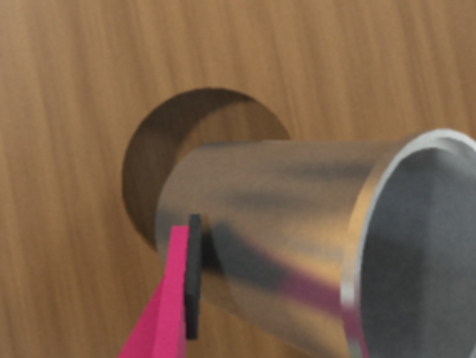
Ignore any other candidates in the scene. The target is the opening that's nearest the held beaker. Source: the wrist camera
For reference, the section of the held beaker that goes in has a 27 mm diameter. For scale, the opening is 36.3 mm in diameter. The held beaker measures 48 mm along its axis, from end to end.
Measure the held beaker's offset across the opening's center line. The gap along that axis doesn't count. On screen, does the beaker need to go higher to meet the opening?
Yes

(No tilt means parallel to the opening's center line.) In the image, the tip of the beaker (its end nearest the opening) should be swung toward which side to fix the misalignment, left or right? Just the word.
right

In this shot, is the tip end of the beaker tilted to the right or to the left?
It's tilted to the left.

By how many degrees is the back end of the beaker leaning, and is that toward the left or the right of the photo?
35°, toward the right.
